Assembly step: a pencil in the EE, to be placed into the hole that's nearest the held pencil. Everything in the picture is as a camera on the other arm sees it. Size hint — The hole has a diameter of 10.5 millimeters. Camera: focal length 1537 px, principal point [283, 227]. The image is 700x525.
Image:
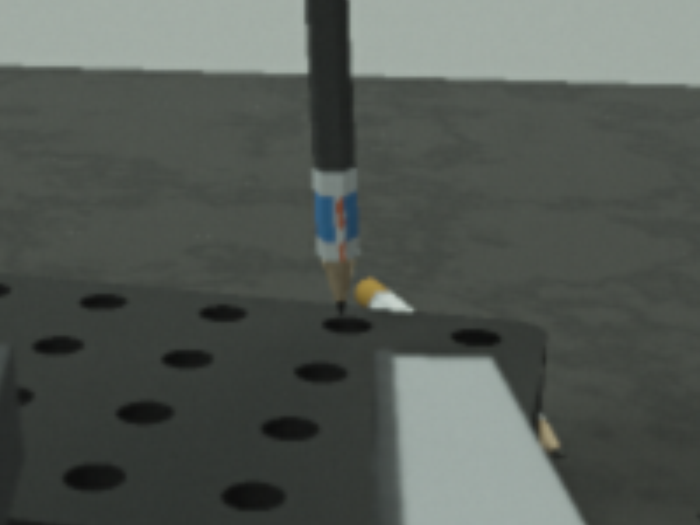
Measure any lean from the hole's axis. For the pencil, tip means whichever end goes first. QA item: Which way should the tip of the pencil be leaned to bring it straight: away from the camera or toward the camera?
The tip should be leaned 4° toward the camera.

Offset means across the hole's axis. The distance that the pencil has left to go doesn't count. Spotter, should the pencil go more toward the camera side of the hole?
No

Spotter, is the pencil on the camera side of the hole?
Yes

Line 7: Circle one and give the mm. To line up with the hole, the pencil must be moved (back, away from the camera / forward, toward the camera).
Back, away from the camera, 3.7 mm

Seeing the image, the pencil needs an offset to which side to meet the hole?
The right

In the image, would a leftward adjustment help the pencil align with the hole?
No

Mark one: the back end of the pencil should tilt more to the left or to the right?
right
